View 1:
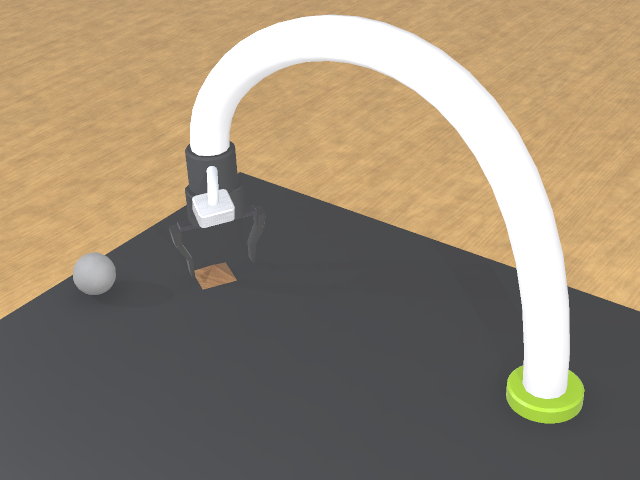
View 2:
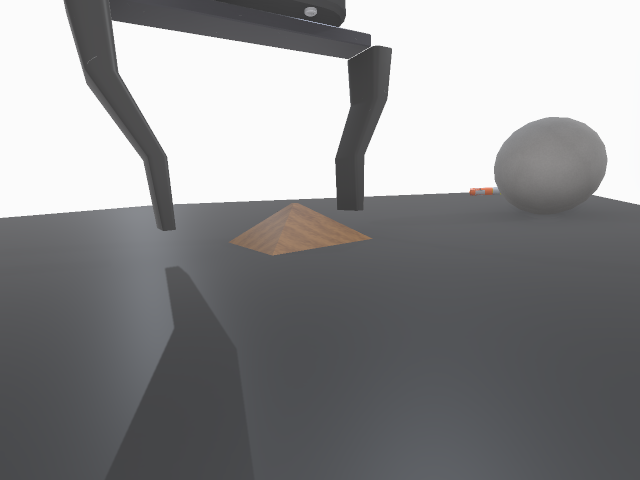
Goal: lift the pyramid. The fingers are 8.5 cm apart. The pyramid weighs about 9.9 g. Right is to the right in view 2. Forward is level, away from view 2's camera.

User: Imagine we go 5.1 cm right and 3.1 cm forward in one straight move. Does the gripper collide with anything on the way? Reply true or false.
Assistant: true
